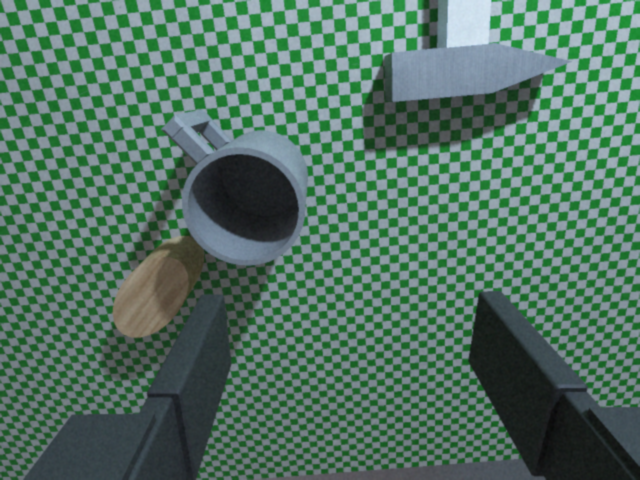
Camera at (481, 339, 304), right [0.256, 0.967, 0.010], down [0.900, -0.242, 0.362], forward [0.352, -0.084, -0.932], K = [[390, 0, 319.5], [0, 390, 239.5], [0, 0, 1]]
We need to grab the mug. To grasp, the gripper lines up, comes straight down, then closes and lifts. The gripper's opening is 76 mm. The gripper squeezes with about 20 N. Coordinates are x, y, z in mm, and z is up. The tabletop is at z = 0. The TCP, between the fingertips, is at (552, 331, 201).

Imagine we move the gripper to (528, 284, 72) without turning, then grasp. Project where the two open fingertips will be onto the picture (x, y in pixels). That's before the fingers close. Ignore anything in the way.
(185, 193) and (310, 191)

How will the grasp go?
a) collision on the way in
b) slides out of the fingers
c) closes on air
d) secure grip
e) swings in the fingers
d
